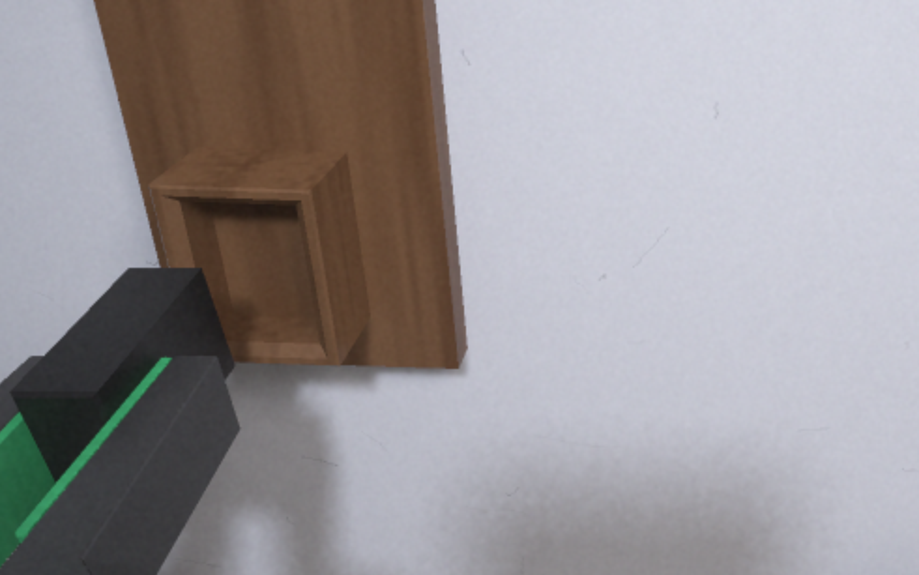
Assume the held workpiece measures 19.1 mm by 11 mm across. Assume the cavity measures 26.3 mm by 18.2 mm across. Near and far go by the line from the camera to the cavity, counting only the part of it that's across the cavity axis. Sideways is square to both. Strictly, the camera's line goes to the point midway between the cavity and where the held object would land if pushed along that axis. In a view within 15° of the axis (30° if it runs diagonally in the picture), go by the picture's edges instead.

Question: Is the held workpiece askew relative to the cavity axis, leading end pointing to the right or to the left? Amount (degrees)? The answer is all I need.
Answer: 3.4 degrees left
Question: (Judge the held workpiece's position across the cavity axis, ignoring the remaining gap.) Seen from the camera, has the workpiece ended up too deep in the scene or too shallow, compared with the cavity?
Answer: Too deep
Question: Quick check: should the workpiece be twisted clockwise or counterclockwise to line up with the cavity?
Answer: clockwise
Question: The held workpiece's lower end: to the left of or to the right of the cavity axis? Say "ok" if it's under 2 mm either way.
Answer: left
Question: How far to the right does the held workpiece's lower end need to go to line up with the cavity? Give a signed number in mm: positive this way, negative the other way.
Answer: 3.3
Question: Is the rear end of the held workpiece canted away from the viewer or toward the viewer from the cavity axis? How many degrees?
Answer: 3.6 degrees away
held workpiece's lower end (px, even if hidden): (185, 316)
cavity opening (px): (247, 280)
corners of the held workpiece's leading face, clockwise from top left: (135, 268), (200, 268), (232, 361), (170, 361)
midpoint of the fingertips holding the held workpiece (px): (137, 394)
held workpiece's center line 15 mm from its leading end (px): (131, 382)
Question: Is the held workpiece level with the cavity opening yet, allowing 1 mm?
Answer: no
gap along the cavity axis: 8.0 mm
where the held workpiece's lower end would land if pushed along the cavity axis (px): (210, 289)
